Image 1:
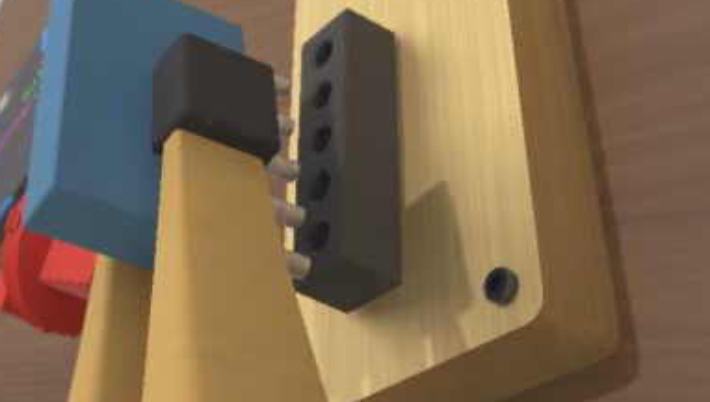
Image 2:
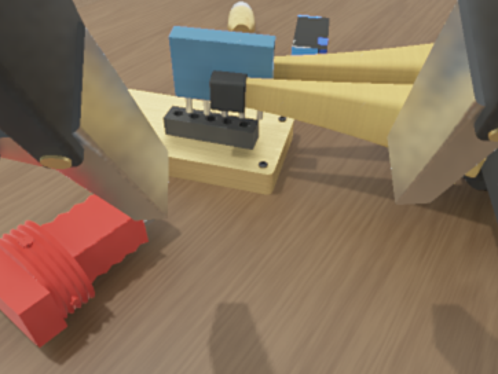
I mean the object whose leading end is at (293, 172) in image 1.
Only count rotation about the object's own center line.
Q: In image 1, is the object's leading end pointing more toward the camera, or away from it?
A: Away
